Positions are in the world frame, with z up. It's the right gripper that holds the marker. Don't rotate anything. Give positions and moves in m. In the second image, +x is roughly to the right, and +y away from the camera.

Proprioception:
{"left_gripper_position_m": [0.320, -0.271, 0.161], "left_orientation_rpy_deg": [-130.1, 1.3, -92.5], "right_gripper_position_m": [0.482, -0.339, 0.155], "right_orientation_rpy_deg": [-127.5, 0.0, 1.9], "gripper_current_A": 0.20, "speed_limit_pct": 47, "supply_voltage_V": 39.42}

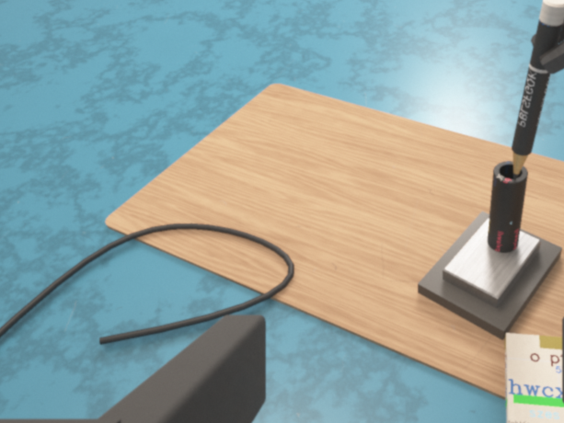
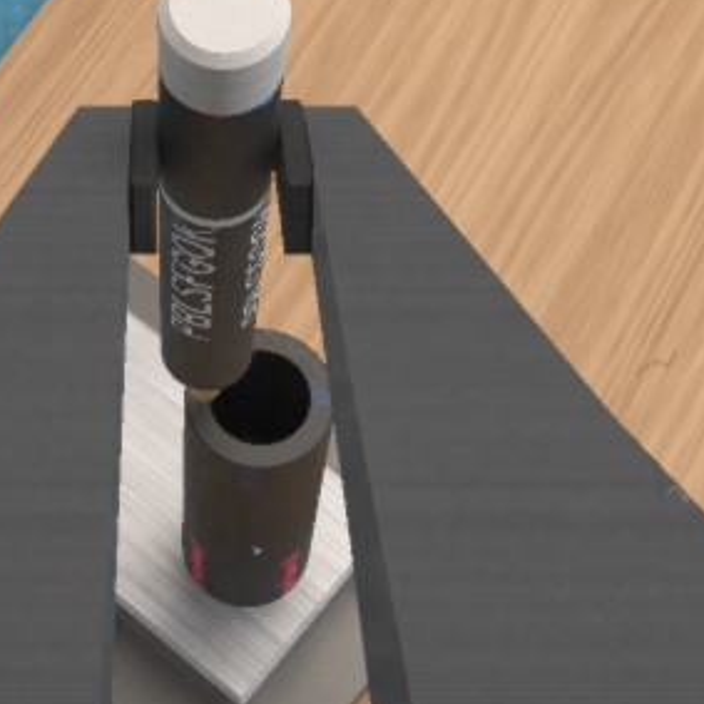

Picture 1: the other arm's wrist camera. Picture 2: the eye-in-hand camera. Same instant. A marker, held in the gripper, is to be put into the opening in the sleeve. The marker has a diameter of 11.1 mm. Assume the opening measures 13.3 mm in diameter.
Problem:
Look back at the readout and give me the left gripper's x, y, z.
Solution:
[0.320, -0.271, 0.161]

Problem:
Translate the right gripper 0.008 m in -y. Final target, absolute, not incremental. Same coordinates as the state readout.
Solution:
[0.482, -0.347, 0.155]

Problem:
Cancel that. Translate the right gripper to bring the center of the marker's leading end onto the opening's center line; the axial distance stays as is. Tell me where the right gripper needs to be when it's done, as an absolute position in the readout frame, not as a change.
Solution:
[0.489, -0.338, 0.155]
